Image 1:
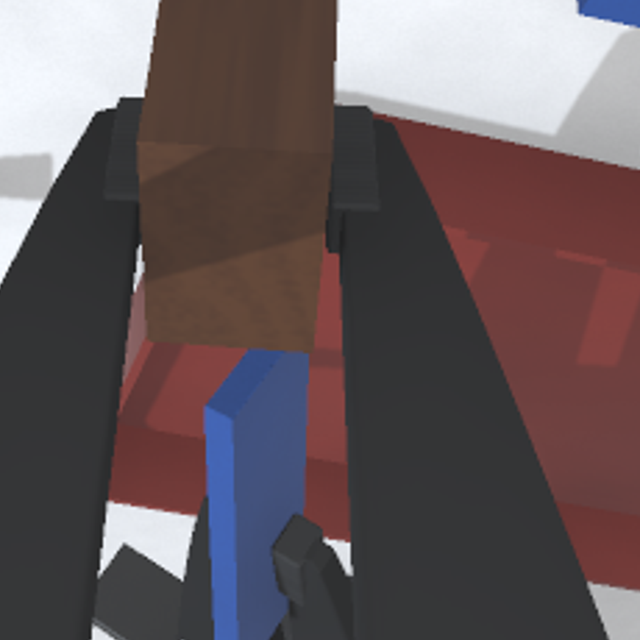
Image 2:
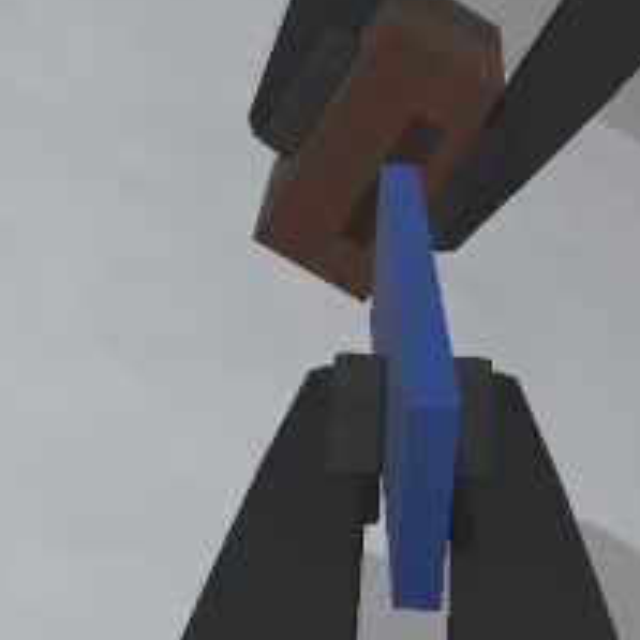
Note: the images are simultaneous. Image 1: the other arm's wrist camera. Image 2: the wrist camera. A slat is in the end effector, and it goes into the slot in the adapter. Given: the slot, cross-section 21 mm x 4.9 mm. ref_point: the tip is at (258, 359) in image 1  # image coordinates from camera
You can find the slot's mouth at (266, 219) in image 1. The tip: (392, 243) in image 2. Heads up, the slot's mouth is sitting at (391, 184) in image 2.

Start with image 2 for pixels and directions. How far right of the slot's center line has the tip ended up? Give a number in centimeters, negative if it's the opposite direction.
0.1
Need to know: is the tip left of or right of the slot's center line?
right
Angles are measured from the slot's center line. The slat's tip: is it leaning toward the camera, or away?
away
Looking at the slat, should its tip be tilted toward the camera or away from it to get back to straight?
toward
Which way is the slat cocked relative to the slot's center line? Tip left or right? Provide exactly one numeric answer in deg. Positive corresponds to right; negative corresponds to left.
-3.7
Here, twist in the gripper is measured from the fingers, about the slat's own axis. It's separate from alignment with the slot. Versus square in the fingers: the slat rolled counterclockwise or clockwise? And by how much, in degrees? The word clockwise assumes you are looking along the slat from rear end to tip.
clockwise, 2.5°
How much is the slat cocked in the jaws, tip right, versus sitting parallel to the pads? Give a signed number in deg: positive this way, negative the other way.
-3.9
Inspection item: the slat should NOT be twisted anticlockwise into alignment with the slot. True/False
True
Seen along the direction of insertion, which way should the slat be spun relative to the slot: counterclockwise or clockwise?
It should be spun clockwise.
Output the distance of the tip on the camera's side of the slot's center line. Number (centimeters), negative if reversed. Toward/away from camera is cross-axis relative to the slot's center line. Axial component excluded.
0.2
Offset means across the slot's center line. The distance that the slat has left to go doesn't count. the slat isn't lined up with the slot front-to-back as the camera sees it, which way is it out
forward, toward the camera
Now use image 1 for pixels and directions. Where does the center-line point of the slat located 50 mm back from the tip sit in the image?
(259, 562)
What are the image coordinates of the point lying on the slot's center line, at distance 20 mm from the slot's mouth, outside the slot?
(261, 317)
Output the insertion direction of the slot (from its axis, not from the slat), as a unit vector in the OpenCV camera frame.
[-0.01, -0.68, -0.74]
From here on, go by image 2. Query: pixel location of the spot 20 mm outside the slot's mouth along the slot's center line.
(386, 236)
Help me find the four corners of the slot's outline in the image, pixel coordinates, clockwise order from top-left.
(416, 112), (446, 130), (367, 252), (337, 235)
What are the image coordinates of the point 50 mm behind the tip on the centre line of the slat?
(413, 409)
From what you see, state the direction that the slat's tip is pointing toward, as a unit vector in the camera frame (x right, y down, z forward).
[-0.01, -0.43, 0.90]
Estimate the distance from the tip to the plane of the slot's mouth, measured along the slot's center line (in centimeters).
2.7 cm
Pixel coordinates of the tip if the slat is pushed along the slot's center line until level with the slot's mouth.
(398, 172)
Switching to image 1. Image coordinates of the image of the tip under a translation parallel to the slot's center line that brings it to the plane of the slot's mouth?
(265, 231)
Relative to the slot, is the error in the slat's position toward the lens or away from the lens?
Toward the lens
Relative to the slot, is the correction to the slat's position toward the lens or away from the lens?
Away from the lens
